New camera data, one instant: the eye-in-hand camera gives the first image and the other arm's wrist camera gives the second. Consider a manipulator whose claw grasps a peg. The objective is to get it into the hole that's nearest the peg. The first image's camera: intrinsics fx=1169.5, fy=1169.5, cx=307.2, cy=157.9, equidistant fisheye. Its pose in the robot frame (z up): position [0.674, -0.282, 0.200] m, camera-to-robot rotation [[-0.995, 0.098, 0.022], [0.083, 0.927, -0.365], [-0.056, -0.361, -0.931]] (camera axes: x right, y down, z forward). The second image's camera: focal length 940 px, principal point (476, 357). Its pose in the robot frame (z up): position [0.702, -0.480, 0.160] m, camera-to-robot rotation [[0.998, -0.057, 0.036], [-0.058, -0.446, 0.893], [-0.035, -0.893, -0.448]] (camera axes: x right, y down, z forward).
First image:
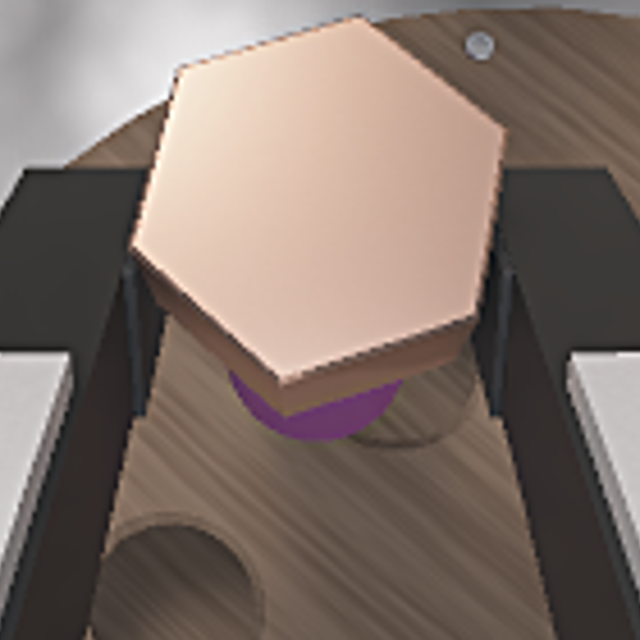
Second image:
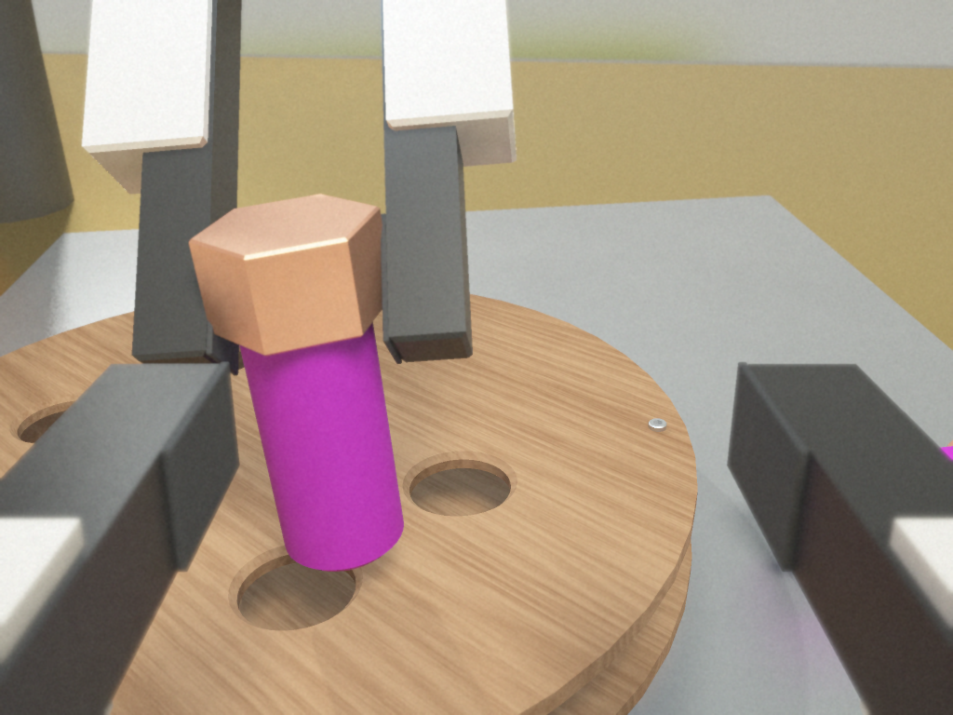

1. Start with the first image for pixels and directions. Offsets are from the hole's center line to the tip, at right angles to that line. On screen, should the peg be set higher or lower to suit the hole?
higher
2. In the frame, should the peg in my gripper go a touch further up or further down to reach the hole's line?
up
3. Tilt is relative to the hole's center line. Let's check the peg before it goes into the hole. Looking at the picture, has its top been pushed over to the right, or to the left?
Right
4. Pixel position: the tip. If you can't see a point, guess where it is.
(316, 355)
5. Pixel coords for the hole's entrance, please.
(396, 356)
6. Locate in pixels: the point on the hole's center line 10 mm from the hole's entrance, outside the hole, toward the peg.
(398, 342)
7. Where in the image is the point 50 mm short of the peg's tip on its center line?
(319, 256)
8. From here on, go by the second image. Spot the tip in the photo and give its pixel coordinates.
(346, 538)
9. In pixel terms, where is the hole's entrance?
(296, 583)
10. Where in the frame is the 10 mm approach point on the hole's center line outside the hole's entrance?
(290, 546)
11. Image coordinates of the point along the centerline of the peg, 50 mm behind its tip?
(305, 327)
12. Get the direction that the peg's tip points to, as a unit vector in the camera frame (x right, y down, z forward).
[0.09, 0.89, 0.45]
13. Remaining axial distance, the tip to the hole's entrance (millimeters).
10.5 mm
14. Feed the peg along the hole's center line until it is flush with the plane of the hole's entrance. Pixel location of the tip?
(350, 577)
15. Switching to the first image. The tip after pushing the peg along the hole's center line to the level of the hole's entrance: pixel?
(319, 369)
